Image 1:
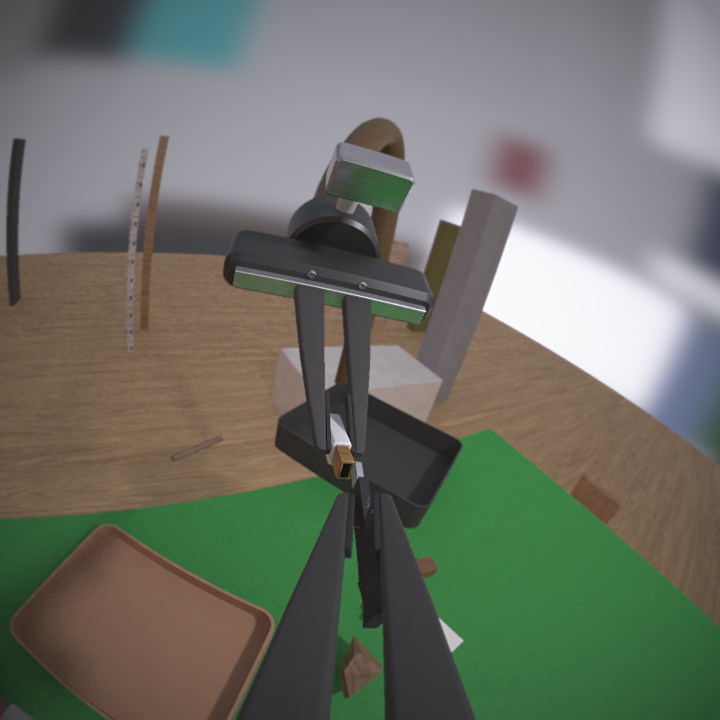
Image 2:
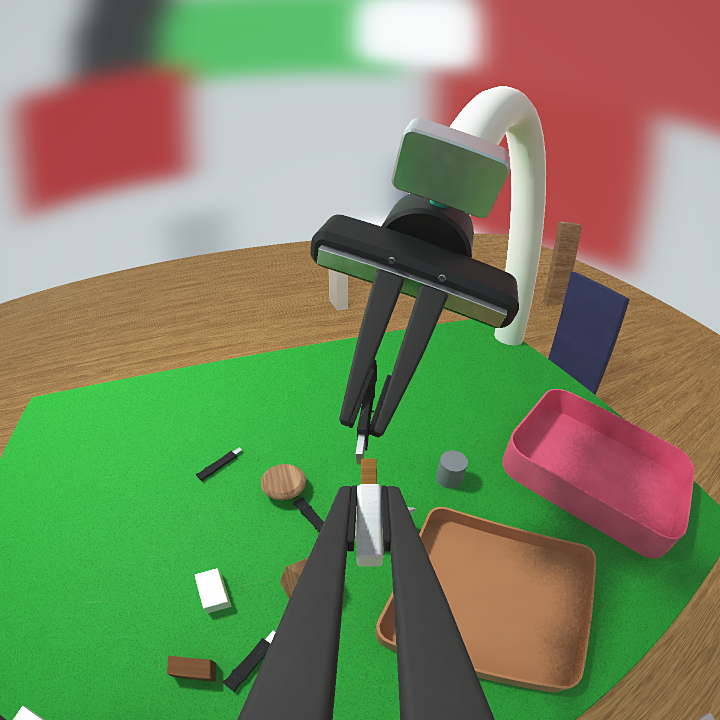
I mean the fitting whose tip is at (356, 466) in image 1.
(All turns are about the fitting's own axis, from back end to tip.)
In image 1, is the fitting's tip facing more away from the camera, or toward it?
away
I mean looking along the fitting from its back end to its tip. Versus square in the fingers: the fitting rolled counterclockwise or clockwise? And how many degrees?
18° clockwise
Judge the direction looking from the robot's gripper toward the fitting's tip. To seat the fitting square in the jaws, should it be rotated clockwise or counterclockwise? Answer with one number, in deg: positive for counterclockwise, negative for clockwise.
18
